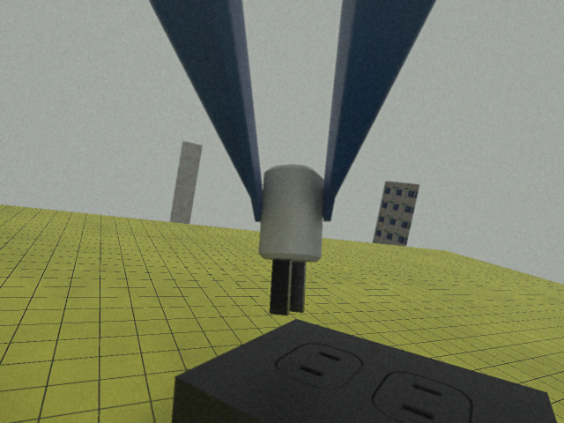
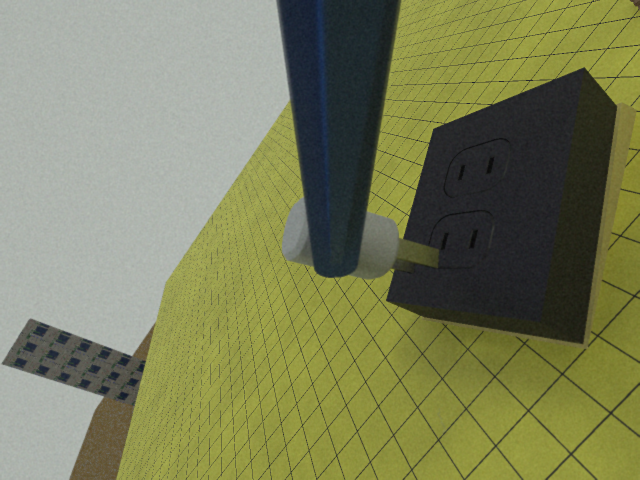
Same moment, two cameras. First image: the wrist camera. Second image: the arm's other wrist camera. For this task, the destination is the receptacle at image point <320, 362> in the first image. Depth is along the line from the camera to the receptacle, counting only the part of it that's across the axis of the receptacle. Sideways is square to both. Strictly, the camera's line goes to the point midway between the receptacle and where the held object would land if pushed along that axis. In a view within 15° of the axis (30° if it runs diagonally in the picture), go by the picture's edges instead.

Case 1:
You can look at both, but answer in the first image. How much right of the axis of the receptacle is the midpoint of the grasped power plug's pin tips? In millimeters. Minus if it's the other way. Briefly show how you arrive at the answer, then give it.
Tip at (287,313), receptacle at (320,362)
Gap along the axis ≈ 12.0 mm
Pushed straight in, it lands at (284,349)
Its miss has a component of 36.8 px left
Scale that way ≈ 3.14 px/mm
Offset = 36.8 / 3.14 = 11.7 mm
=> -11.7

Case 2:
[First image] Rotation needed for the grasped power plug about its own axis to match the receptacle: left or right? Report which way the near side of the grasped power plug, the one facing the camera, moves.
Left

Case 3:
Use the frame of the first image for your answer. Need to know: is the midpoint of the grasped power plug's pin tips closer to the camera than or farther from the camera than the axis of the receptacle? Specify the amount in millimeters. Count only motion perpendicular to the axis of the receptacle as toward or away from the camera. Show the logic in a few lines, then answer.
The first image: tip at (287,313), receptacle at (320,362)
The second image: tip at (425,262), receptacle at (457,239)
Let g be the gap along the axis, d the offset away from the first image's camera, and s the offset to the right in the first image
s ≈ -11.7 mm
In the first image it looks 13.4 mm out along the axis: 0.91 g + 0.42 d + 0.02 s = 13.4
In the second image it looks 12.1 mm across the axis (down is positive): 0.81 d - 0.58 s = 12.1
Solving: g = 12.0 mm, d = 6.6 mm
=> Farther, 6.6 mm

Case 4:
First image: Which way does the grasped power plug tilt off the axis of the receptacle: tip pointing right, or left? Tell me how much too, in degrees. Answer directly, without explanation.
Right, 3°

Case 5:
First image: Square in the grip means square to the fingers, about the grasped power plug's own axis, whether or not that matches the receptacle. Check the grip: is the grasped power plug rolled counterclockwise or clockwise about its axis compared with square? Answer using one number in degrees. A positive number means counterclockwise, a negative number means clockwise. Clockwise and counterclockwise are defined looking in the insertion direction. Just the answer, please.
-24

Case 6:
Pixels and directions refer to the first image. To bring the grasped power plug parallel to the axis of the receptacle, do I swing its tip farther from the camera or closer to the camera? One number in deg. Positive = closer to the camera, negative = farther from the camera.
-12
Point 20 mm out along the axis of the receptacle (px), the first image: (325,298)
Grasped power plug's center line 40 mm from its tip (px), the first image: (293,196)
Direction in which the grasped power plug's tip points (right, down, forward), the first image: [-0.05, 0.98, -0.19]
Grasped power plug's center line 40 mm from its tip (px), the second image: (318,233)
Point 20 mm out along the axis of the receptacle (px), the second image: (419,217)
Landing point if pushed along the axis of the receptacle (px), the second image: (448,274)

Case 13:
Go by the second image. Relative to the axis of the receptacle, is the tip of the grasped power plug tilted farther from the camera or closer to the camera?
Closer

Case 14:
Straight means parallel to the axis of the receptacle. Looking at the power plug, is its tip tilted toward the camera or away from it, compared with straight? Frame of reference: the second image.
toward

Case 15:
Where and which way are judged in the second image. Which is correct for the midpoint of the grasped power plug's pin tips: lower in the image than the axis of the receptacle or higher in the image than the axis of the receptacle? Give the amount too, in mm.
Lower, 12.4 mm

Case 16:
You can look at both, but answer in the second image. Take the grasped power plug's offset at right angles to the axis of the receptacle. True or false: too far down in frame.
True
